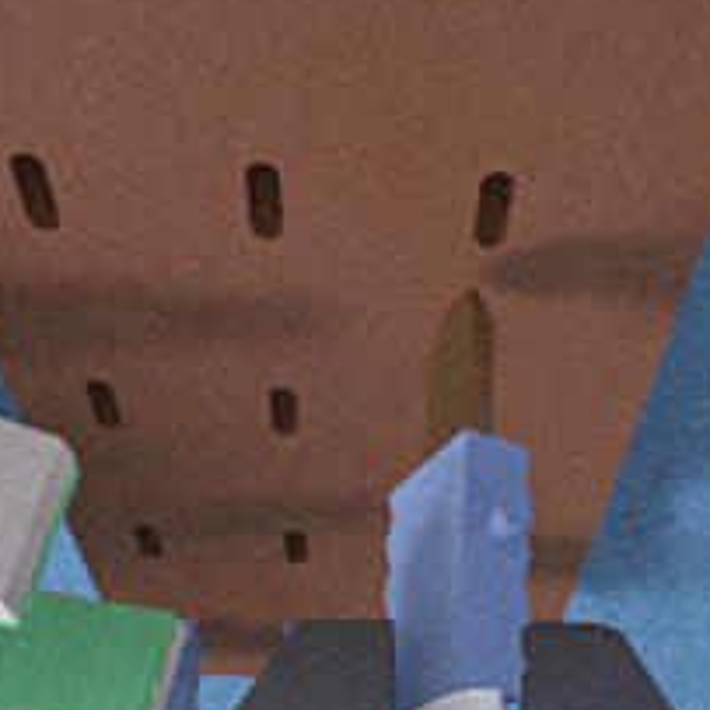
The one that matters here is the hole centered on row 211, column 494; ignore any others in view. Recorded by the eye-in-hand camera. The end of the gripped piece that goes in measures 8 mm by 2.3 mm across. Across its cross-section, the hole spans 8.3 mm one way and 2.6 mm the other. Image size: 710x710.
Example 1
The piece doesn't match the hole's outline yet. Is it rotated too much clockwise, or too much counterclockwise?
It's rotated too much clockwise.
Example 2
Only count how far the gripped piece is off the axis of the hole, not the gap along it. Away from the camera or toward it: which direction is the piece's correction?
Toward the camera.
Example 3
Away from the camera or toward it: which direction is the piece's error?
Away from the camera.
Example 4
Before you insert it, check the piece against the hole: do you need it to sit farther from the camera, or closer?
Closer
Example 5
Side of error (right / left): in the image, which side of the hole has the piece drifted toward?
Left
